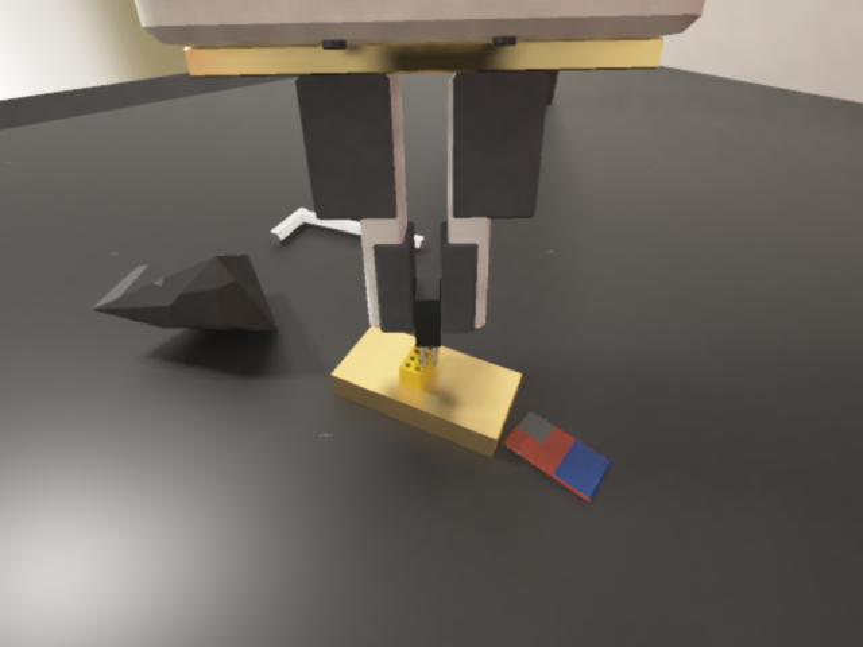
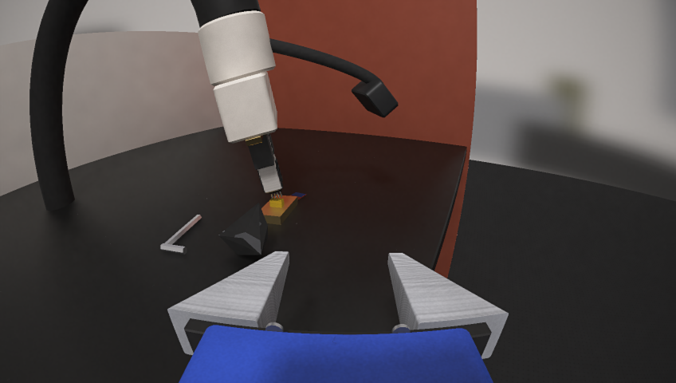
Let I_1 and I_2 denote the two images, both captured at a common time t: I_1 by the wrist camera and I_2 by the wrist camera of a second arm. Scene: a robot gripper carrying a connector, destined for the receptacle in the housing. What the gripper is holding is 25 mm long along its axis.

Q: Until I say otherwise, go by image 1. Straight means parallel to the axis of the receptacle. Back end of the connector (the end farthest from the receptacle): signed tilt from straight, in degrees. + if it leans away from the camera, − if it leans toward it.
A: 12°
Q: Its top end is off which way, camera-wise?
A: Away from the camera.
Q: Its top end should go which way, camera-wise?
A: Toward the camera.
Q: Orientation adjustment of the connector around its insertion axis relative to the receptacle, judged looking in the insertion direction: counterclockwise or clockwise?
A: clockwise
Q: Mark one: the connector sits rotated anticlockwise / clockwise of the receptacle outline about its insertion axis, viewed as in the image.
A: anticlockwise
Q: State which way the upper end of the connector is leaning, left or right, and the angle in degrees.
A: Left, 4 degrees
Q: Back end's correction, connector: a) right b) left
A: a
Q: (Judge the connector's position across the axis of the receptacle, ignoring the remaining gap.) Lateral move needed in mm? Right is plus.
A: -3 mm
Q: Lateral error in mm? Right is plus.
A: 3 mm
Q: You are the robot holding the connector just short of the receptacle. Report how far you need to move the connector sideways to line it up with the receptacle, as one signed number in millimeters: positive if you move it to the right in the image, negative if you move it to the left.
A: -3 mm
